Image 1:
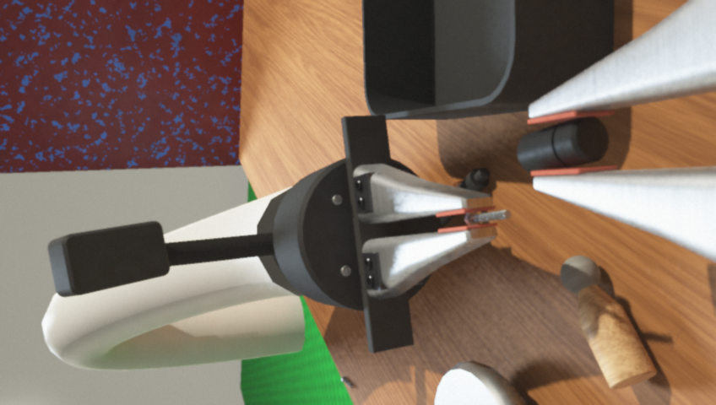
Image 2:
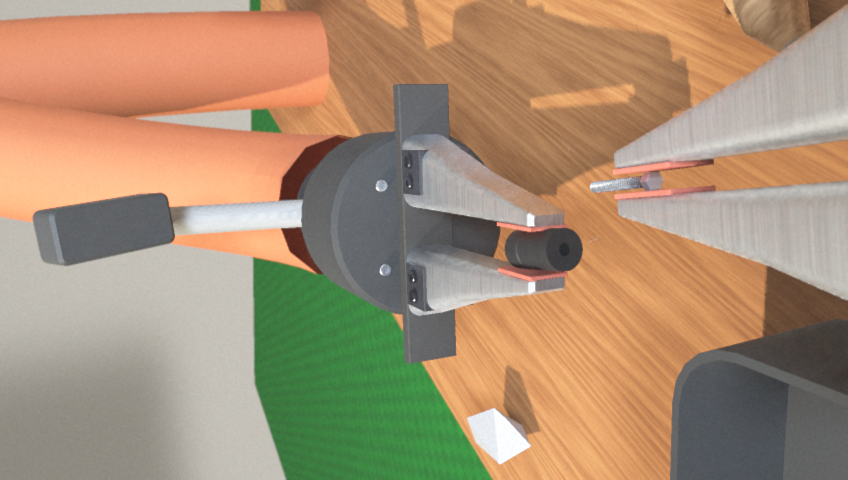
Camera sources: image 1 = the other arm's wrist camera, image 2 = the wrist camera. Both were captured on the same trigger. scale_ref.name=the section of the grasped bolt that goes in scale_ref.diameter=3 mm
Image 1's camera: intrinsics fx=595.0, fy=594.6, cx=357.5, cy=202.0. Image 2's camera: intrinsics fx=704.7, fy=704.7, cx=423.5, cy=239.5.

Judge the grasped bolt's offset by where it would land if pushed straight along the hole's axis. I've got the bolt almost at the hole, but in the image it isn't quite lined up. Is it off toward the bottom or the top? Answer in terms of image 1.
bottom
